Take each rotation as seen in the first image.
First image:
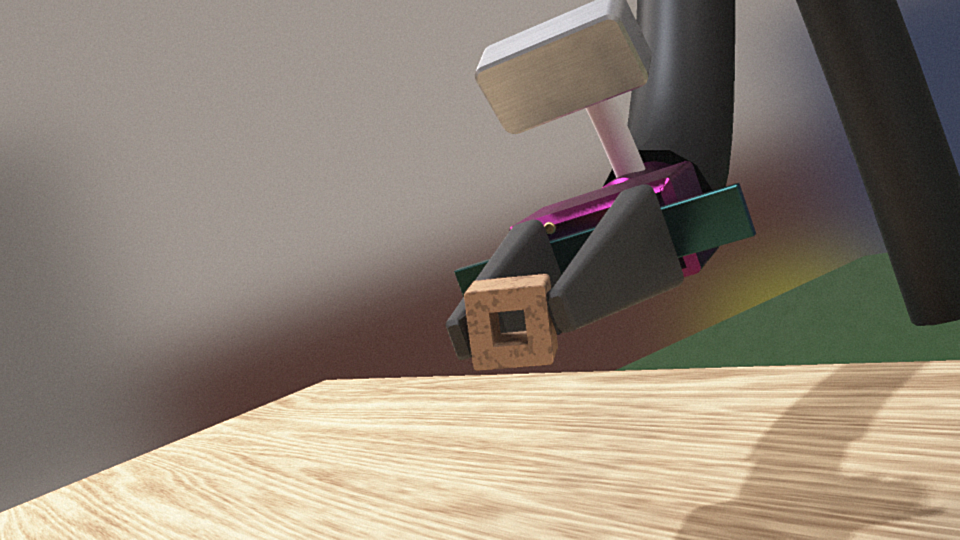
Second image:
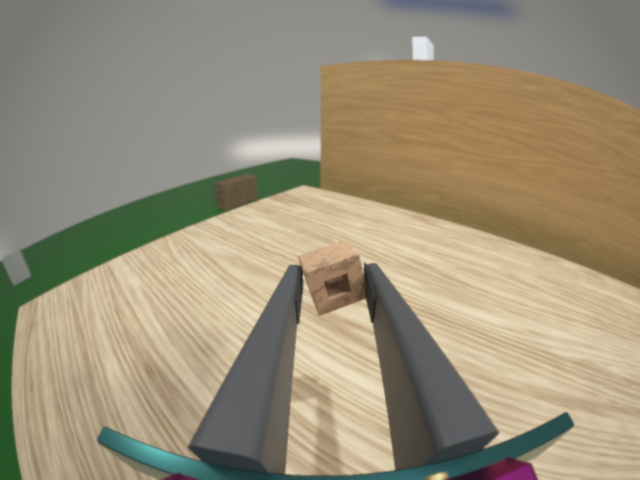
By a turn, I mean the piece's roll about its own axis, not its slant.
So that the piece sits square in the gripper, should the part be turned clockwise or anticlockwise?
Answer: Anticlockwise
